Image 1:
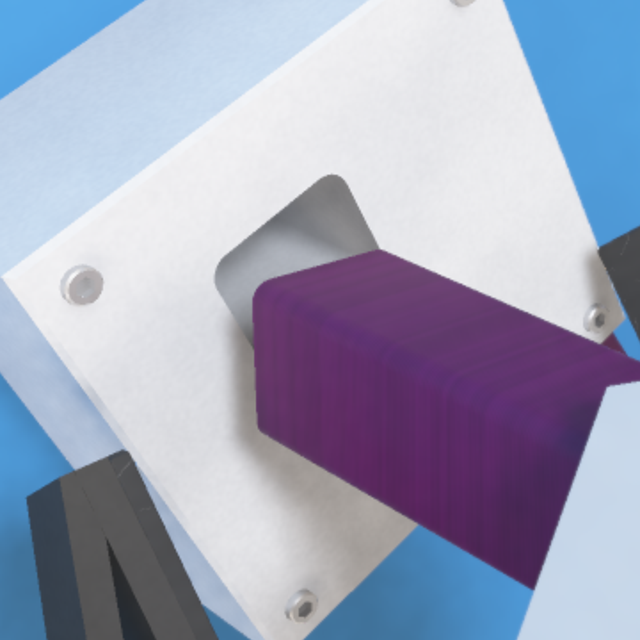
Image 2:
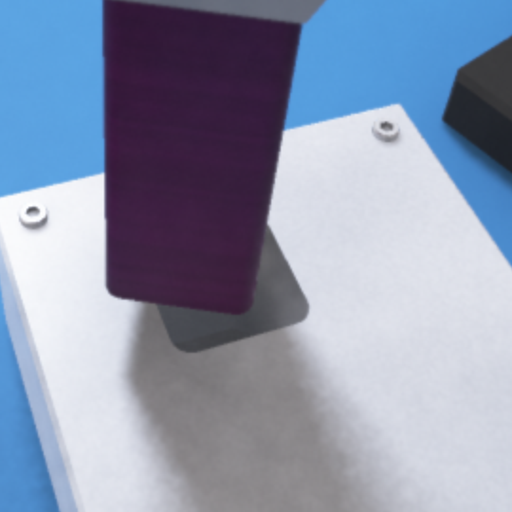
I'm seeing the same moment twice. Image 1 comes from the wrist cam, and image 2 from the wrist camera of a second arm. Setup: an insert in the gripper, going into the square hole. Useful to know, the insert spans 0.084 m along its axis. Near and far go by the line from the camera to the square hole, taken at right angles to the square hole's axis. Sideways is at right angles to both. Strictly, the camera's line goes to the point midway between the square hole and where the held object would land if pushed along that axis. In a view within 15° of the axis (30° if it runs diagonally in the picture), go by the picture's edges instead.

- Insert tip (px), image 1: (325, 341)
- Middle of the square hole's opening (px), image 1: (308, 279)
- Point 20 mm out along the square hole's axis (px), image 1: (420, 333)
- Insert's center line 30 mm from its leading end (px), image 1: (513, 435)
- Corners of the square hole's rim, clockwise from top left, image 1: (205, 271), (337, 164), (399, 287), (279, 392)
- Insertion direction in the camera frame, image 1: [-0.76, -0.28, 0.59]
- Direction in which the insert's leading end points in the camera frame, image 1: [-0.76, -0.28, 0.59]
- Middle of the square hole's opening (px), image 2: (221, 279)
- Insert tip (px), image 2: (186, 247)
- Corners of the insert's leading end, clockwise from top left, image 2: (127, 184), (263, 202), (251, 317), (102, 296)
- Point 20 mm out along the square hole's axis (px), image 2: (232, 181)
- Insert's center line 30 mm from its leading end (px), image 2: (201, 71)
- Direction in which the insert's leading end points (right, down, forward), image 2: [-0.05, 0.66, 0.75]
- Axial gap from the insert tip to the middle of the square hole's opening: 9.9 mm
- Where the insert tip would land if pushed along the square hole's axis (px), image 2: (183, 292)
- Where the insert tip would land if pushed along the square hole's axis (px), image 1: (272, 313)

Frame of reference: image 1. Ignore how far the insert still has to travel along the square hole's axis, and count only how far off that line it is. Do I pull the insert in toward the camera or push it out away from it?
Push it out away from the camera, 2.1 mm.

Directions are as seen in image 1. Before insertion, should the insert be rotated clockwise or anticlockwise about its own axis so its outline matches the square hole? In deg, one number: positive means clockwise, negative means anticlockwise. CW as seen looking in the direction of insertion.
-27

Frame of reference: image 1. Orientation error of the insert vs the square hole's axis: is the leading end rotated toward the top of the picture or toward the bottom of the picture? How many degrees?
0 degrees

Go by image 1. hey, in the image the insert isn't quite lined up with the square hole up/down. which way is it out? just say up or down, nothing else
down

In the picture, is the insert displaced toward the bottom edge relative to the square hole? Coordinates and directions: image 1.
Yes

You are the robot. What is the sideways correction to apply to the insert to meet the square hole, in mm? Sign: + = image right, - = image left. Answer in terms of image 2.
+4.9 mm

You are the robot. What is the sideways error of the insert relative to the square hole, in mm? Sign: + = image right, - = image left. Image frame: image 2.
-4.9 mm

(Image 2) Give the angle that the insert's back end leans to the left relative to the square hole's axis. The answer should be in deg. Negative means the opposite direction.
-1
